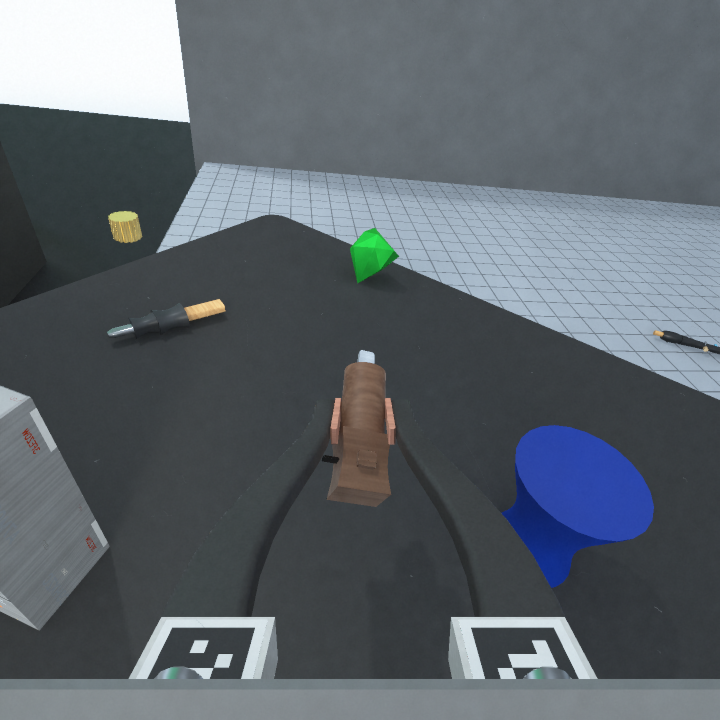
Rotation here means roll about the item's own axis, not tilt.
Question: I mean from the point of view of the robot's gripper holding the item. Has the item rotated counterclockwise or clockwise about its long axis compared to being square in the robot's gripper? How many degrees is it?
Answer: Clockwise, 17.6°
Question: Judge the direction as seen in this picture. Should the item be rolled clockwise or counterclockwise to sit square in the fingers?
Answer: Counterclockwise
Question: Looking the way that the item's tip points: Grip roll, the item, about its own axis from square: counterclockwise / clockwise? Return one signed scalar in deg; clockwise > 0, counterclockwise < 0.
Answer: +17.6
